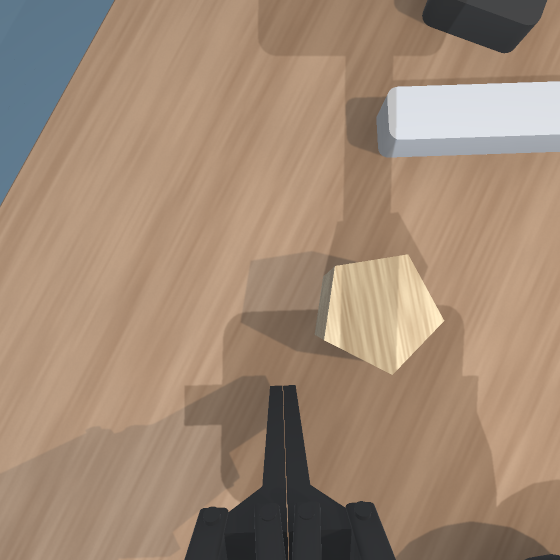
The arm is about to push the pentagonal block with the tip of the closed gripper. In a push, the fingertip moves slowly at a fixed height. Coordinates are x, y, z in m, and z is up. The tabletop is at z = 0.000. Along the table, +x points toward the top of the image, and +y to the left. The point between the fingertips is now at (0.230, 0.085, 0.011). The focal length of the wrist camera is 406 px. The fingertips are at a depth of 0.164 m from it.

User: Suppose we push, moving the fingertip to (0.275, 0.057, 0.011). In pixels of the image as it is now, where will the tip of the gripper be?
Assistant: (350, 292)

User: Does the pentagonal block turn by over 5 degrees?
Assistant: Yes.

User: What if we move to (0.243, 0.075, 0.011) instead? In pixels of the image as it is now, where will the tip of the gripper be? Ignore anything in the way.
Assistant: (307, 372)

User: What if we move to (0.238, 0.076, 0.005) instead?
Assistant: (304, 382)

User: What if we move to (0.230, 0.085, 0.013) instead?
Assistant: (283, 405)
